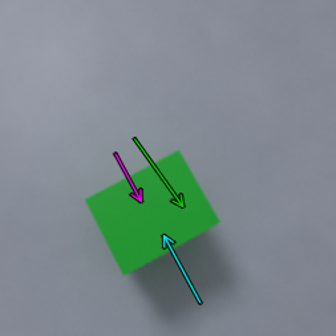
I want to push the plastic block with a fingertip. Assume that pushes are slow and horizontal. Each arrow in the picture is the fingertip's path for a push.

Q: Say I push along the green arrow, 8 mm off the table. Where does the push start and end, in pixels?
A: From (134, 138) to (182, 206)

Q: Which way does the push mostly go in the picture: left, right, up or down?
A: down

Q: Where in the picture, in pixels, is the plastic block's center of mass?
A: (152, 217)

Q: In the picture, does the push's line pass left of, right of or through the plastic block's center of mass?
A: Right of it

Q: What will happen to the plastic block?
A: It slides, and turns clockwise by about 50° (seen from above).
